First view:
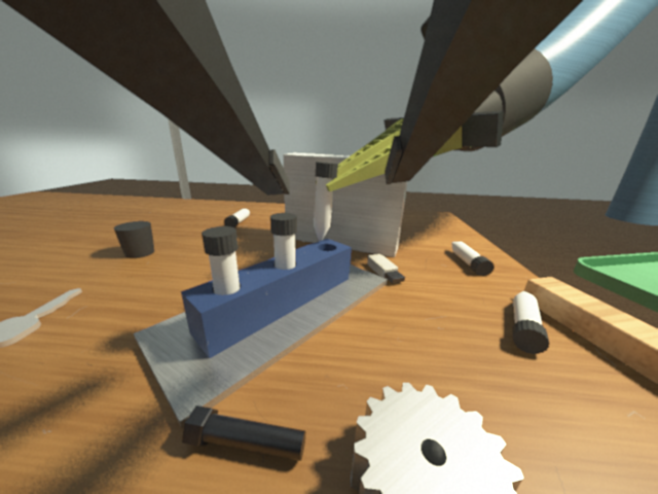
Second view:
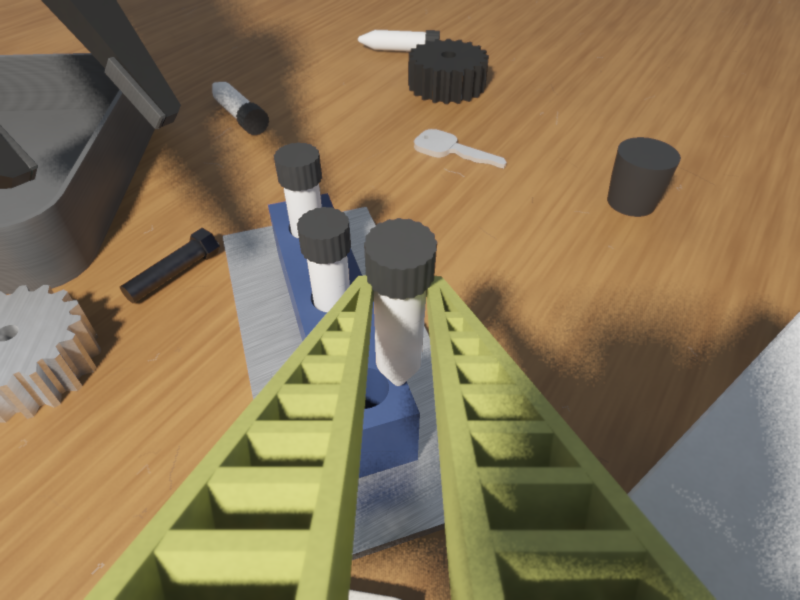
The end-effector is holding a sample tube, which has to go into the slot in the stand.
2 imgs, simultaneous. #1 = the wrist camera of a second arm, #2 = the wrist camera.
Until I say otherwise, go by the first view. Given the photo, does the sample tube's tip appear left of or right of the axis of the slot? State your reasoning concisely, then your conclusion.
Tip at (320, 239), slot at (327, 247)
Gap along the axis ≈ 2.6 mm
Pushed straight in, it lands at (320, 242)
Its miss has a component of 6.9 px left
Scale that way ≈ 1.28 px/mm
Offset = 6.9 / 1.28 = 5.4 mm
=> Left

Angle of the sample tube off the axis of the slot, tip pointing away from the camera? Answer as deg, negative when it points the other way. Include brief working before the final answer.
If it were straight, the sample tube would be seen about 68° from end-on
It's seen about 71° from end-on
Its rear end leans 71 - 68 = 3° away from the camera, so its tip points toward the camera
=> -3

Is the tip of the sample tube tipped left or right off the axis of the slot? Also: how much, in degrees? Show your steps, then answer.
Tip at (320, 239)
50 mm back along its center line: (326, 174)
If it were straight, that would be at (321, 174)
The difference has a component of 4.2 px right
At about 1.39 px/mm, that's 4.2 / 1.39 = 3.0 mm
Its rear end leans asin(3.0 / 50) = 3° that way, so its tip points left
=> Left, 3°

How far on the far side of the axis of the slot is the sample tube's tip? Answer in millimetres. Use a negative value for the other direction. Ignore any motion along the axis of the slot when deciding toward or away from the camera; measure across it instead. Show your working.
The first view: tip at (320, 239), slot at (327, 247)
The second view: tip at (398, 381), slot at (364, 387)
Let g be the gap along the axis, d the offset away from the first view's camera, and s the offset to the right in the first view
s ≈ -5.4 mm
In the first view it looks 5.9 mm out along the axis: 0.92 g + 0.39 d + 0.01 s = 5.9
In the second view it looks 10.3 mm across the axis (right is positive): 0.82 d - 0.57 s = 10.3
Solving: g = 2.7 mm, d = 8.8 mm
=> 8.8

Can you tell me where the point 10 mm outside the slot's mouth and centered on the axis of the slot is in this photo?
(327, 235)

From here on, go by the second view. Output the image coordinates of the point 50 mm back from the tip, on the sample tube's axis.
(400, 268)

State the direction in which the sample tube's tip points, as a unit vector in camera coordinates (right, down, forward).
[-0.01, 0.63, 0.77]

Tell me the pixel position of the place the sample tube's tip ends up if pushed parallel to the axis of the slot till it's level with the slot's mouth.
(398, 386)
